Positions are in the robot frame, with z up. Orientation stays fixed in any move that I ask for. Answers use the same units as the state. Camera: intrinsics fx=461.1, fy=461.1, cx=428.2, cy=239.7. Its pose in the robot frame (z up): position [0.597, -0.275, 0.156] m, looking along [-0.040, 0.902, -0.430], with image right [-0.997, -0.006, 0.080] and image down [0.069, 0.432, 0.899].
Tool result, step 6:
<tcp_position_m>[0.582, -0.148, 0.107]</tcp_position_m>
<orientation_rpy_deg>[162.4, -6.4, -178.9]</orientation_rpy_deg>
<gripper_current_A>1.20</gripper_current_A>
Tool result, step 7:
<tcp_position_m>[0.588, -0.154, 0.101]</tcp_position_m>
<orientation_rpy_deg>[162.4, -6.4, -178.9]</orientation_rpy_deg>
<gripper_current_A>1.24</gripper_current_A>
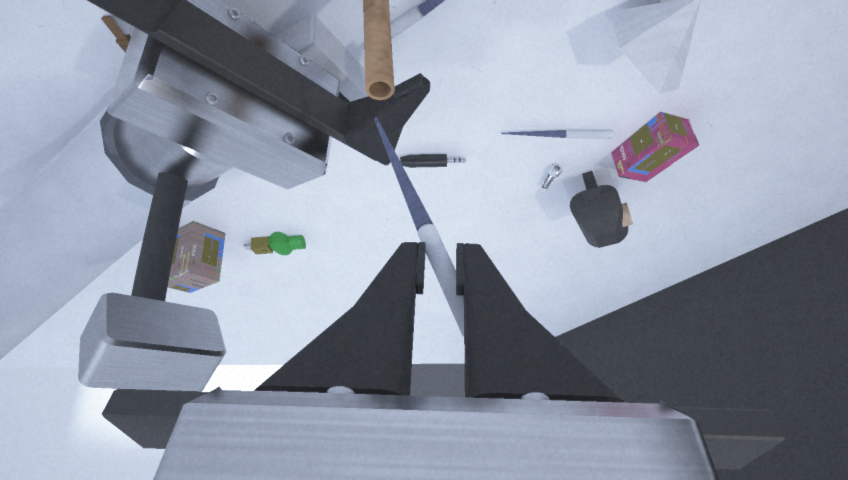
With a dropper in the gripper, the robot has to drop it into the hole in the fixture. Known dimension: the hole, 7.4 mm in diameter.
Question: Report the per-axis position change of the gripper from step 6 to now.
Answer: [0.006, -0.006, -0.006]
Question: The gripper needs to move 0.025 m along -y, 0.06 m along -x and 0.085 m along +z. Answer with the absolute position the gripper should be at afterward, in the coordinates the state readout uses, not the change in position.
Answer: [0.528, -0.179, 0.186]
